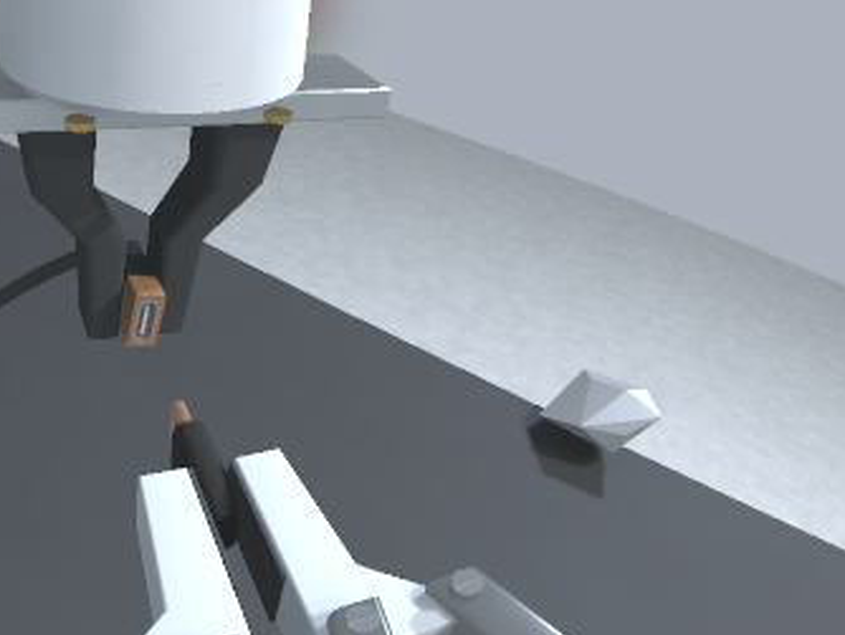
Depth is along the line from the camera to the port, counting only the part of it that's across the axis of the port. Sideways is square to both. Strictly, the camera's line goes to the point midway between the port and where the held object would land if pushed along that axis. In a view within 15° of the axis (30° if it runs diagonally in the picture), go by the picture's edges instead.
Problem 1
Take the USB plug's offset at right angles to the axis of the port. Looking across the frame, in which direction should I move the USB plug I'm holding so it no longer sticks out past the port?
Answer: To the right.
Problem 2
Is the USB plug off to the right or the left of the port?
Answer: It's off to the left.
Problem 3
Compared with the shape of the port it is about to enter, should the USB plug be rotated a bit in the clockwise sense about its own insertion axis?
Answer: Yes
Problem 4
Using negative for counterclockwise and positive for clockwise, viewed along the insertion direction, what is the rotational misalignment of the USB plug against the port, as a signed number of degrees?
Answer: -10°
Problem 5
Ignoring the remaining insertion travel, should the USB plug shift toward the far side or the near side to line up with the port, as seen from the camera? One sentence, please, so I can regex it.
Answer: It should shift toward the near side.
